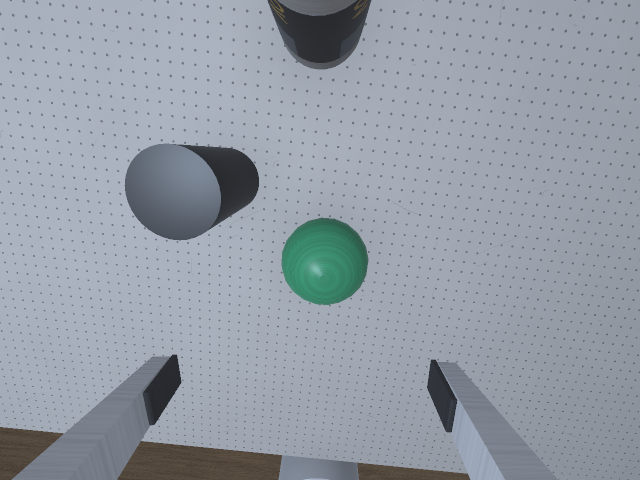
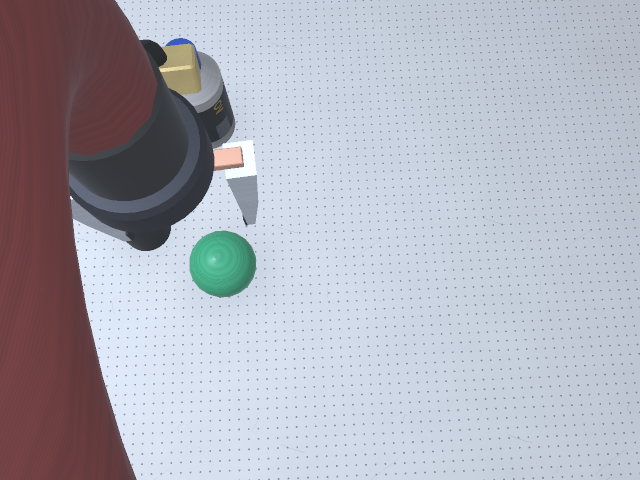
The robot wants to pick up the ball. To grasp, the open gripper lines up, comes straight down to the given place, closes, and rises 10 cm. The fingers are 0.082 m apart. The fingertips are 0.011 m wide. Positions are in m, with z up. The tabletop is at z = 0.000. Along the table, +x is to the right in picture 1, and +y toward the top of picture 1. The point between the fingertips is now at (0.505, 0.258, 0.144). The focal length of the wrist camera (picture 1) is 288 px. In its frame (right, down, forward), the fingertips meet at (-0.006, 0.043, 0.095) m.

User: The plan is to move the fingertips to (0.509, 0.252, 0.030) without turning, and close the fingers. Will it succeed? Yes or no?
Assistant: Yes
